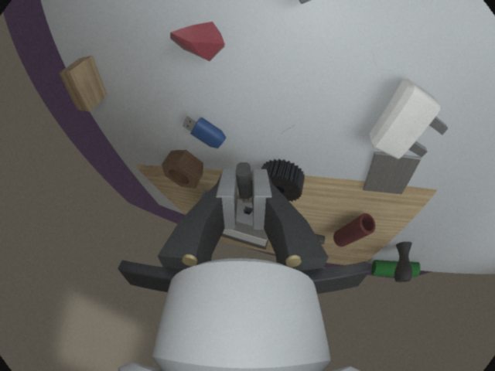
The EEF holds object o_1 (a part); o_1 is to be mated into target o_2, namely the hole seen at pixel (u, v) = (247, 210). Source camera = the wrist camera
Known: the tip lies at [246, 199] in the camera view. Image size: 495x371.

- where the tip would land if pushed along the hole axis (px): [247, 217]
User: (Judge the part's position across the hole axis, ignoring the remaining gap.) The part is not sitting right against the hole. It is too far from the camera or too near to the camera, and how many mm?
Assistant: Too near to the camera, by 8.3 mm.
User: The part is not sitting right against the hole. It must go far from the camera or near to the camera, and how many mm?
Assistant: Far from the camera, by 8.3 mm.
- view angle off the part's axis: 28 degrees
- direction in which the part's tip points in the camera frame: [0.05, 0.52, 0.85]
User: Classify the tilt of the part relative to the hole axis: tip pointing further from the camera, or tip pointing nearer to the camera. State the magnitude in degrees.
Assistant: 0 degrees
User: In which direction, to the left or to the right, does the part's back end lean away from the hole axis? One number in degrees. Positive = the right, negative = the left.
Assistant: -2
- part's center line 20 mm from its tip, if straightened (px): [246, 186]
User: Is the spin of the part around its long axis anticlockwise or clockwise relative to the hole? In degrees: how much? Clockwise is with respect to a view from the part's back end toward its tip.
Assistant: Can't tell exactly from this view: somewhere between 11 degrees clockwise and 23 degrees anticlockwise. A closer look or another angle would help.
